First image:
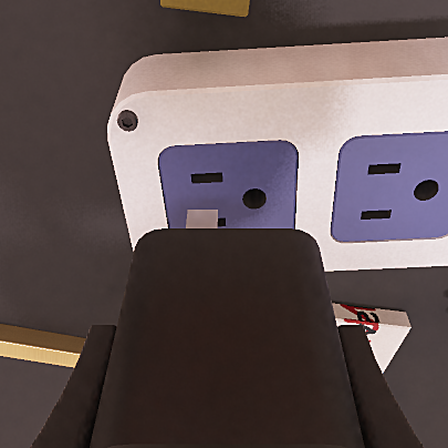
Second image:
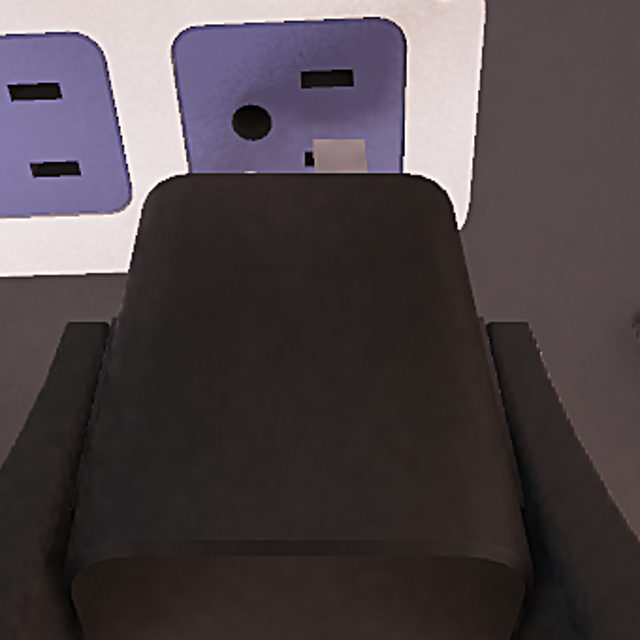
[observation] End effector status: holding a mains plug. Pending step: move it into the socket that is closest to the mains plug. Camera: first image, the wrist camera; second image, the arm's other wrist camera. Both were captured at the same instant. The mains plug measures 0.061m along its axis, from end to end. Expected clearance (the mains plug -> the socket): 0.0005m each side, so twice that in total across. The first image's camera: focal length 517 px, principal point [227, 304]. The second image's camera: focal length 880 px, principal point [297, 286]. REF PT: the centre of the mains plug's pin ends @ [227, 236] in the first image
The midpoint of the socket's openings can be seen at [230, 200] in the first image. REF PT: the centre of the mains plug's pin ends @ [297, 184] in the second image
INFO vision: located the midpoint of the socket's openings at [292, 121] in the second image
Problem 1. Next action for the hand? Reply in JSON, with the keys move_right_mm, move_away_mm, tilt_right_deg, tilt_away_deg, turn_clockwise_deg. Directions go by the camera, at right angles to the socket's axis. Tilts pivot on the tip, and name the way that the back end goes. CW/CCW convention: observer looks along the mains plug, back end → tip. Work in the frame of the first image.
{"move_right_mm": 0.9, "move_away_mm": 0.8, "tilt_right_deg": 0, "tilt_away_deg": 3, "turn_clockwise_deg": -3}
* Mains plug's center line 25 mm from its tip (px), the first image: [227, 314]
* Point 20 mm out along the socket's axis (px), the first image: [231, 252]
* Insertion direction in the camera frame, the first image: [-0.01, -0.70, 0.71]
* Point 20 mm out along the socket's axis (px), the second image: [290, 198]
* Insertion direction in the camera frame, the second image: [0.01, -0.63, 0.77]
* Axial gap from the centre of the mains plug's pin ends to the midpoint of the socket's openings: 15.5 mm
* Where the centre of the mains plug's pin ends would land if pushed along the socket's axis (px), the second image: [298, 125]
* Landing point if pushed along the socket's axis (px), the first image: [226, 197]
